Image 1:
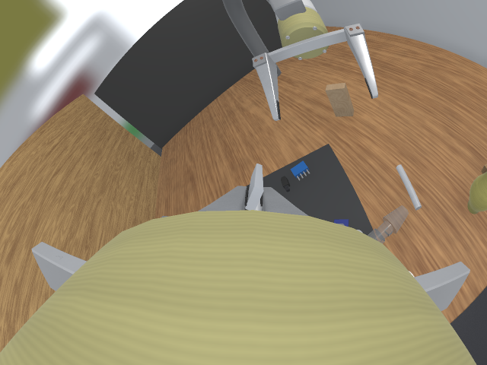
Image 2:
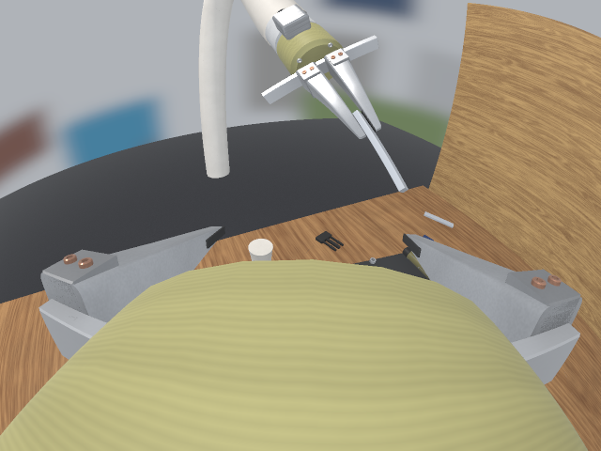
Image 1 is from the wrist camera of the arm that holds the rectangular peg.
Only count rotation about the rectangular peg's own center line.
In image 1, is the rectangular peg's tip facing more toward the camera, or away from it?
away
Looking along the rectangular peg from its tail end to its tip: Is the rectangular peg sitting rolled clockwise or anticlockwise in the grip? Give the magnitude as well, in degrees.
clockwise, 20°
